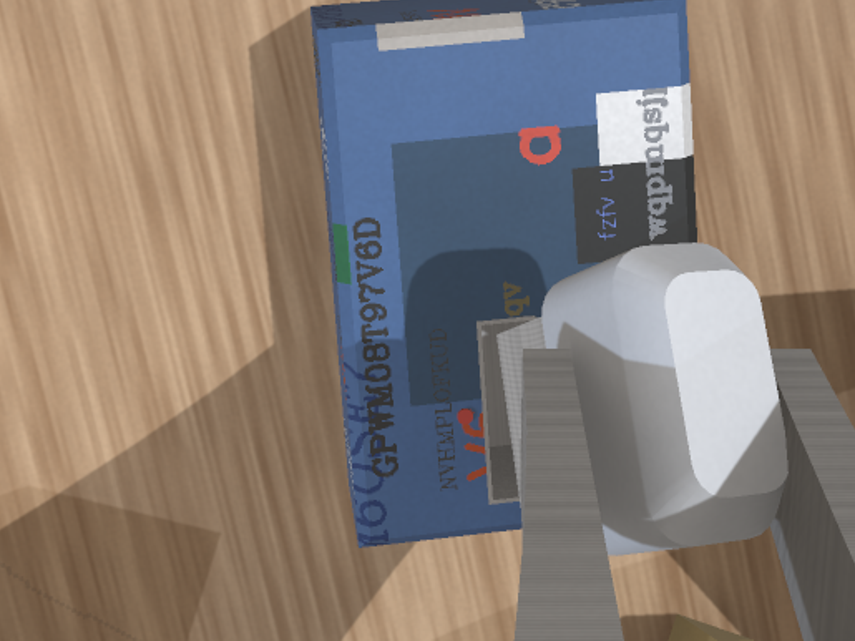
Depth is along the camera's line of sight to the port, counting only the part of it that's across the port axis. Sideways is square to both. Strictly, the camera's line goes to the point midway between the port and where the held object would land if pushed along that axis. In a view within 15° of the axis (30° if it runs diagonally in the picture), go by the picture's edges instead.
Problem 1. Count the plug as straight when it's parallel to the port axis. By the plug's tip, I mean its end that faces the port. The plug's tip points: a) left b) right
a
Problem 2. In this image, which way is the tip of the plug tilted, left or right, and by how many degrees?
Left, 26.6 degrees
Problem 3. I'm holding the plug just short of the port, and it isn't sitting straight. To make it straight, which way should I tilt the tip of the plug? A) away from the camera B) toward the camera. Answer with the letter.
B
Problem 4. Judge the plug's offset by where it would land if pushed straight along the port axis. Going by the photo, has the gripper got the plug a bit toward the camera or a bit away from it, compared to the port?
A bit toward the camera, 2.8 mm.
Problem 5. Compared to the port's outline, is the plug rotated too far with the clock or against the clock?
with
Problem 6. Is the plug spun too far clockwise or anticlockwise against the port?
clockwise
